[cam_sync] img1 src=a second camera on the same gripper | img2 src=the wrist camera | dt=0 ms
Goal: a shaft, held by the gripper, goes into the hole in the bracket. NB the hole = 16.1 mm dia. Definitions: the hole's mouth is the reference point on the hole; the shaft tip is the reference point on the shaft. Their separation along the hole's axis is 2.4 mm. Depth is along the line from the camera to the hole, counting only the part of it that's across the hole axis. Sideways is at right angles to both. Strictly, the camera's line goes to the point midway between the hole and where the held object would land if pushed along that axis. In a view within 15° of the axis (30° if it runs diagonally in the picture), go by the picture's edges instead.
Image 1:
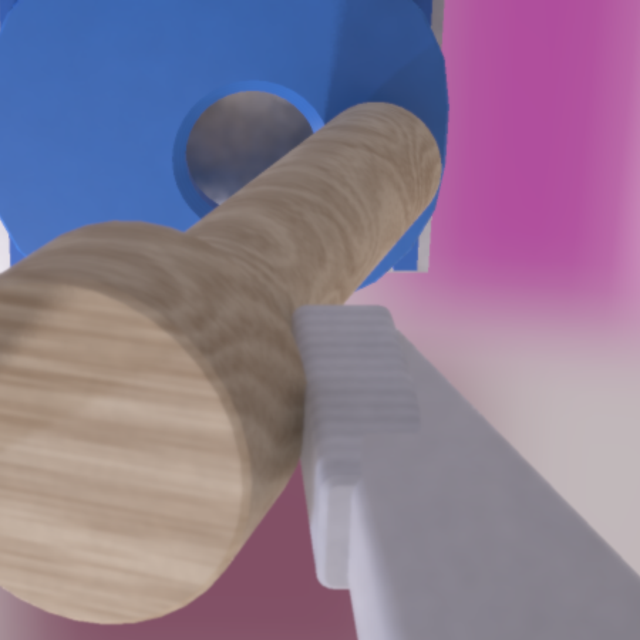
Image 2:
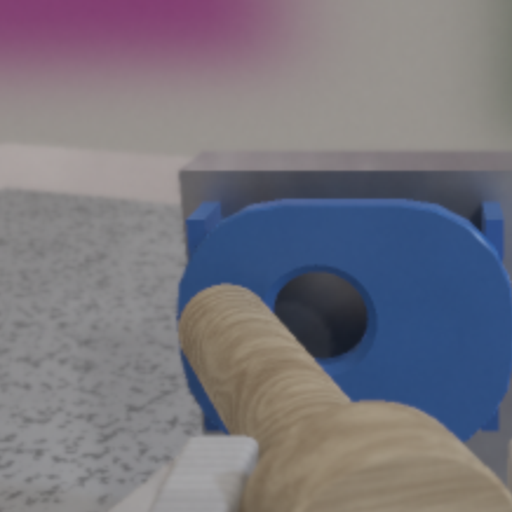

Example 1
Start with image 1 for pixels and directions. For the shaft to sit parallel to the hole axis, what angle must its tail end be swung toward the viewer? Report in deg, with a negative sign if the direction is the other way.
-6.8
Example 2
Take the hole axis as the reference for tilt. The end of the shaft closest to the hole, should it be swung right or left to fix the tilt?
It should be swung left.
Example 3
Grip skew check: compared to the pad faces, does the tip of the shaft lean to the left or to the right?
Right
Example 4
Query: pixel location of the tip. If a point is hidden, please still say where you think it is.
[380, 162]
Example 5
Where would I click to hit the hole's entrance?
[252, 159]
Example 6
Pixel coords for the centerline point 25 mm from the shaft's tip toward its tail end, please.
[320, 219]
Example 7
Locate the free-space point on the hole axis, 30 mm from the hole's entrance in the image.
[263, 234]
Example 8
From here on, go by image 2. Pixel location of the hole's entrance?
[318, 322]
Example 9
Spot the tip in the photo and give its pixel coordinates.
[223, 327]
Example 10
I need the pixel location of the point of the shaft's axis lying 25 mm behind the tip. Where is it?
[258, 376]
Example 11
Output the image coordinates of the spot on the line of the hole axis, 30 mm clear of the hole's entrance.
[298, 385]
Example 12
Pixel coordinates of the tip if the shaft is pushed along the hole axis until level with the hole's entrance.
[226, 323]
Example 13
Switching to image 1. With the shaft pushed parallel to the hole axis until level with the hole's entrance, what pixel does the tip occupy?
[378, 157]
